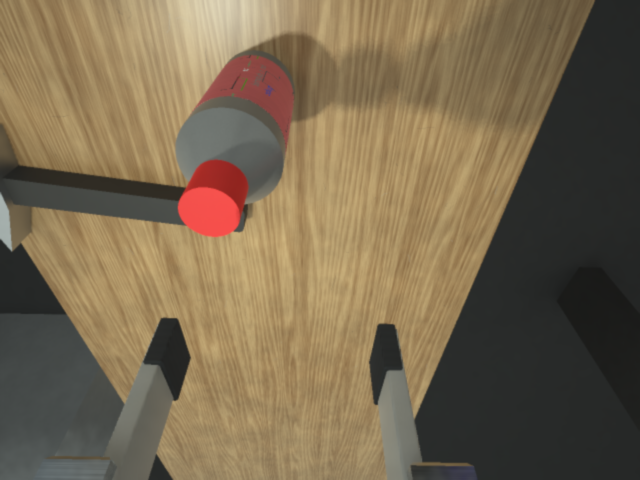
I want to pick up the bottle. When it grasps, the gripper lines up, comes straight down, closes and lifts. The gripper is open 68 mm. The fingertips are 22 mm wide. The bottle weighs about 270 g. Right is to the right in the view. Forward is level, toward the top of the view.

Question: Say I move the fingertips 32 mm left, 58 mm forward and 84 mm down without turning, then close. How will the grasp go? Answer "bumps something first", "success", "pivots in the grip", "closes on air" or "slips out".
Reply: closes on air
